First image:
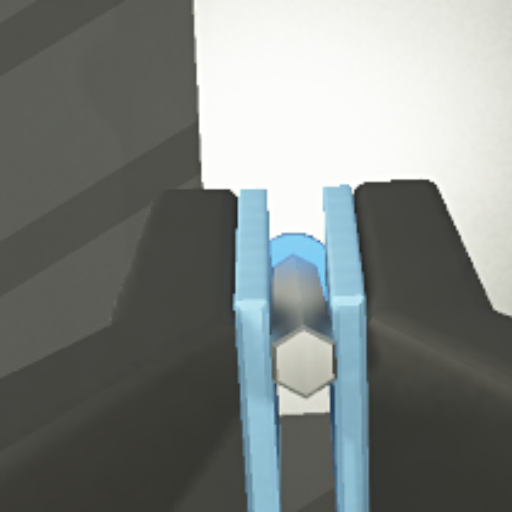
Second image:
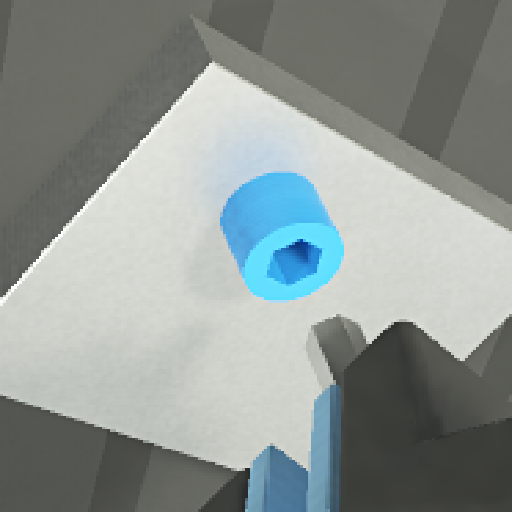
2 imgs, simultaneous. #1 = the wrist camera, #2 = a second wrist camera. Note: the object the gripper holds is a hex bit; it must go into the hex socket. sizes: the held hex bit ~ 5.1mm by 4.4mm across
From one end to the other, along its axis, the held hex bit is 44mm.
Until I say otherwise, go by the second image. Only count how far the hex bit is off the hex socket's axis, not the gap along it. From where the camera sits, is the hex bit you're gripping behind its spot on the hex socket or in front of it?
Behind

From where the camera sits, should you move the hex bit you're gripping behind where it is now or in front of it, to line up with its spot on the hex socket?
In front

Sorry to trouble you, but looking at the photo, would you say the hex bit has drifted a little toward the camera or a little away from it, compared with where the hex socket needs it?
away
